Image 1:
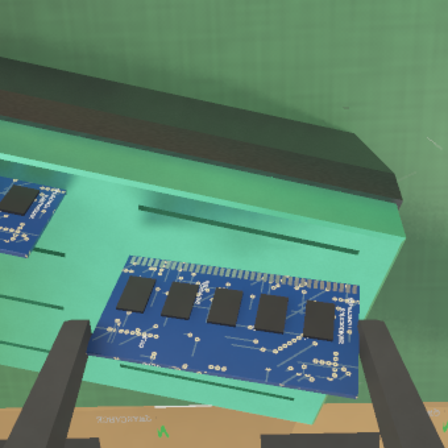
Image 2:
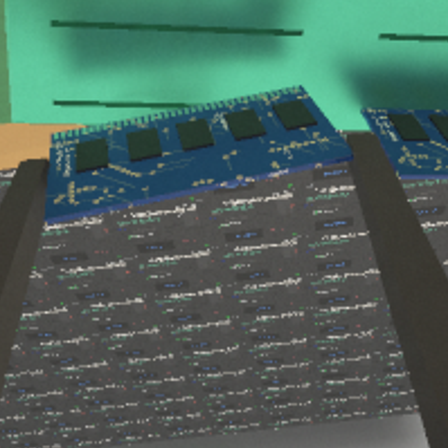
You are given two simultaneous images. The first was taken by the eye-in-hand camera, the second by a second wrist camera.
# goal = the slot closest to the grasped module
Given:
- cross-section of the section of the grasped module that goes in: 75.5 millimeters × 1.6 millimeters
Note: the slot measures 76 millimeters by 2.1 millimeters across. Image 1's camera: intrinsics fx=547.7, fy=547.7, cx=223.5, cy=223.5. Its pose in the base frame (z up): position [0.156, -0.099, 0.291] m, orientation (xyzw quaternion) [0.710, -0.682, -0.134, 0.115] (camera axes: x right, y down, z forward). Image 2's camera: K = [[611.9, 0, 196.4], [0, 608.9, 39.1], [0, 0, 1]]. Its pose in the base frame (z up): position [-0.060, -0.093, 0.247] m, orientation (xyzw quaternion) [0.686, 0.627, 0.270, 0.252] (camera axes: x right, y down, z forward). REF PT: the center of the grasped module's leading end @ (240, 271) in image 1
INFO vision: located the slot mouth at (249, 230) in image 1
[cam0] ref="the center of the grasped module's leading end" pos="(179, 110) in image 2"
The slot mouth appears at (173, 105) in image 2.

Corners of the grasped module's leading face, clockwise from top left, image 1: (134, 255), (354, 284), (353, 287), (134, 258)
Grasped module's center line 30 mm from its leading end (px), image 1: (222, 345)
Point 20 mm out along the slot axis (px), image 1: (246, 269)
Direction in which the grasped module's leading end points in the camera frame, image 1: [0.20, -0.64, 0.74]
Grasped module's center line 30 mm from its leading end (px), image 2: (197, 166)
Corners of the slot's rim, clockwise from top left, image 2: (57, 100), (286, 106), (285, 111), (57, 105)
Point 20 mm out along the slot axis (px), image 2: (177, 143)
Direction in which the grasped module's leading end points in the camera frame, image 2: [-0.18, -0.36, 0.92]
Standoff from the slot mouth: 13.2 mm
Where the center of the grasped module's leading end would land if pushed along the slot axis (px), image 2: (177, 87)
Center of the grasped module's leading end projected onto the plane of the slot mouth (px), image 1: (243, 245)
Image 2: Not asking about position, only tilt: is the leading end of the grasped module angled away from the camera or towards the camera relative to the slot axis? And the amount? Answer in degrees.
Away, 5°
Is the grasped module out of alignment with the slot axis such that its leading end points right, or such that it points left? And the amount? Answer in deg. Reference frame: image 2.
Left, 6°
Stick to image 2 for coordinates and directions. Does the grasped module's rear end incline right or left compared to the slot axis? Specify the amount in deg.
Right, 6°
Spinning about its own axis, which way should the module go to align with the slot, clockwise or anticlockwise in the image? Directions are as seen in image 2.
It should go clockwise.
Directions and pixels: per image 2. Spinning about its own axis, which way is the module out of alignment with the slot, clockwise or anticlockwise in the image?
It's out anticlockwise.
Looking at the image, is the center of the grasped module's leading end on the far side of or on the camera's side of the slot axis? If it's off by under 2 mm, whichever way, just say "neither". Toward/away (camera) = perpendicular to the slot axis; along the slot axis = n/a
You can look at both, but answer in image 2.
Camera's side
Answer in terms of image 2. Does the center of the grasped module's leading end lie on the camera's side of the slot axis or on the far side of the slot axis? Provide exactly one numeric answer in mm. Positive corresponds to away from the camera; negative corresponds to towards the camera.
-6.8
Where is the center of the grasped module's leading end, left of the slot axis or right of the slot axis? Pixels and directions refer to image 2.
Right
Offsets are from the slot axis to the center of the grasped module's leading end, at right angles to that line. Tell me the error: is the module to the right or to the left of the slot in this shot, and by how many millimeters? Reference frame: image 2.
To the right, 1.6 millimeters
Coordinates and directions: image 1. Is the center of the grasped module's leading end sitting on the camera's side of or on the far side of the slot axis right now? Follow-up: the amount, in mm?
Far side, 6.8 mm
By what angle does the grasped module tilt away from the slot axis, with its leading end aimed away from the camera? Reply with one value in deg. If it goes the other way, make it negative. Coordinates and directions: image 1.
-5
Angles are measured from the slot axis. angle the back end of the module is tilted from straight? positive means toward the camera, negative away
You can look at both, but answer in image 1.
-5°
